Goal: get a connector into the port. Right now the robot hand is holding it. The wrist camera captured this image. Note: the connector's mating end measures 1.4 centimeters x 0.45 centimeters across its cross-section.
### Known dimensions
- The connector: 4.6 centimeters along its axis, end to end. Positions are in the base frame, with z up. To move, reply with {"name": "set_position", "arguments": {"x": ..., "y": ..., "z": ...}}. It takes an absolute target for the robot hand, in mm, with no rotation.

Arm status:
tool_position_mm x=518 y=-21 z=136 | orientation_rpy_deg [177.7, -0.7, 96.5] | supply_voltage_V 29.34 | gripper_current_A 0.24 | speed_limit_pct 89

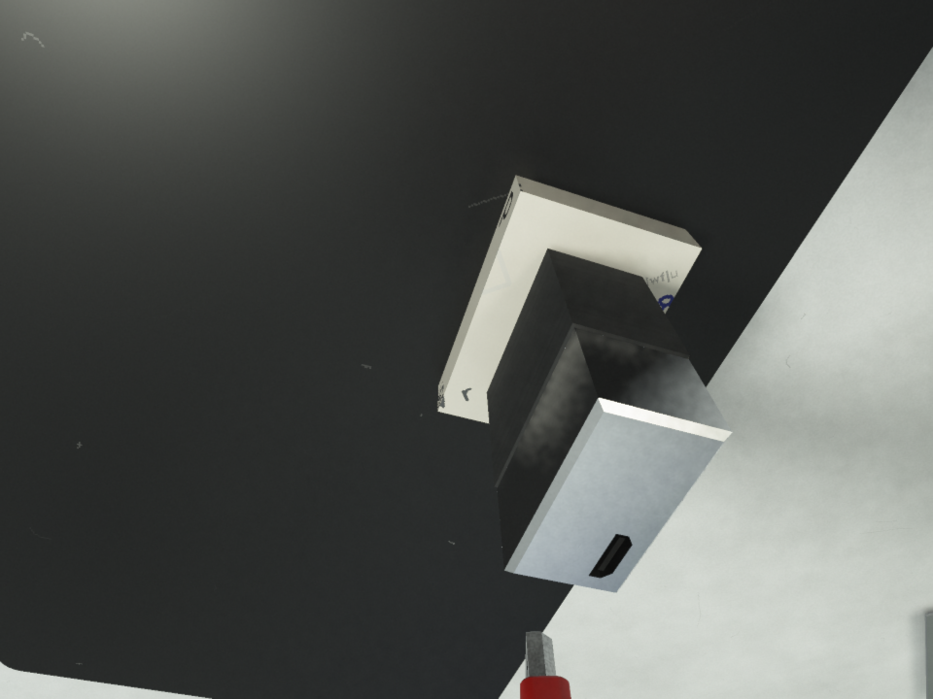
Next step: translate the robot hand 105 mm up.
{"name": "set_position", "arguments": {"x": 518, "y": -21, "z": 241}}

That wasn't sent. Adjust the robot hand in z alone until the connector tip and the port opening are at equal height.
{"name": "set_position", "arguments": {"x": 518, "y": -21, "z": 110}}

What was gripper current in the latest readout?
0.24 A
